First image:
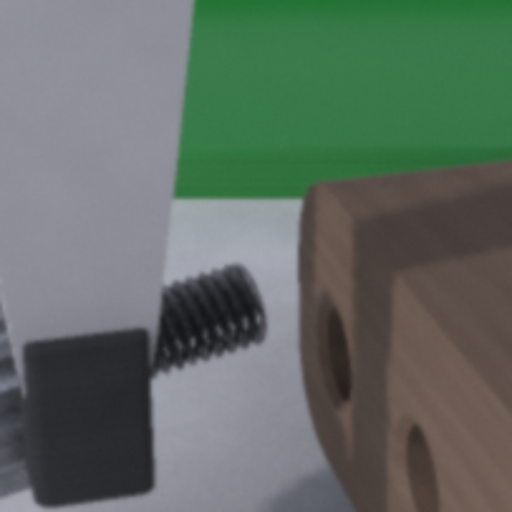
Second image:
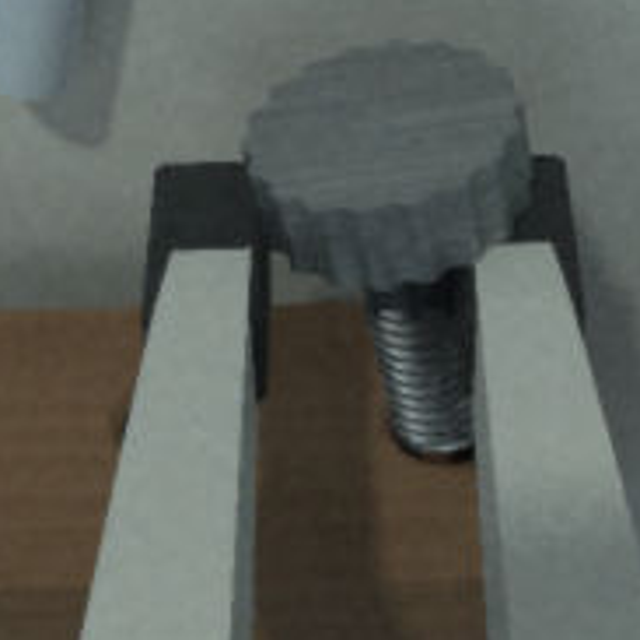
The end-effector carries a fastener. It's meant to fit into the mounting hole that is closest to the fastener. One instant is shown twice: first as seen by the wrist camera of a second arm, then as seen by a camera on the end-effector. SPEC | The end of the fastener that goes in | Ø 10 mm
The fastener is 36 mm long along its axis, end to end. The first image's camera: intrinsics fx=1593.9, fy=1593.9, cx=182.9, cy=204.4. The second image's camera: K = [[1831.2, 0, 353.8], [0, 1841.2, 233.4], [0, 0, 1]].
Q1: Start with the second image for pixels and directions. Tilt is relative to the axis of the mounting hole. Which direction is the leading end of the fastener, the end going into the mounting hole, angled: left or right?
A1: right
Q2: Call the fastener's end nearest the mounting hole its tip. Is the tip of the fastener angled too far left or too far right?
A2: Too far right
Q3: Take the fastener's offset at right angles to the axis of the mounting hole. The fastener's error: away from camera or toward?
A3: Toward the camera.
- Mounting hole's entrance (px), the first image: [333, 355]
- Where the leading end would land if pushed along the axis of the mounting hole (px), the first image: [335, 291]
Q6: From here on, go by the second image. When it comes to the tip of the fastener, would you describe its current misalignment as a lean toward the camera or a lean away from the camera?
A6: Toward
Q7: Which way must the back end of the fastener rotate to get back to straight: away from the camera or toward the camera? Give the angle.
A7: Toward the camera, 6°
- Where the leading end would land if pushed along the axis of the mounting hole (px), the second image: [441, 481]
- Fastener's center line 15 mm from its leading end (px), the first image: [127, 341]
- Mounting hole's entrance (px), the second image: [443, 414]
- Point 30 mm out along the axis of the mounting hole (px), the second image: [449, 208]
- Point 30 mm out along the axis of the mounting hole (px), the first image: [81, 388]
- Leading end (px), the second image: [443, 417]
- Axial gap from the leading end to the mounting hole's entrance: 10.2 mm
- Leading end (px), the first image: [249, 302]
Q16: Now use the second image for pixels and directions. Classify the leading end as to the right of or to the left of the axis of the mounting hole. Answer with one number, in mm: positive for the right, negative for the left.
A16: 0.0
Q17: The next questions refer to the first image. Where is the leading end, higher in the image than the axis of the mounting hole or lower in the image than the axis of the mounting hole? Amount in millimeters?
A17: 7.2 mm higher
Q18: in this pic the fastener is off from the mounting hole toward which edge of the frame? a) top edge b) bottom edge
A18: a
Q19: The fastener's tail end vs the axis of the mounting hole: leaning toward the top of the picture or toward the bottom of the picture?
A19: Down
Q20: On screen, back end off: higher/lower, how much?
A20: Lower, 10°
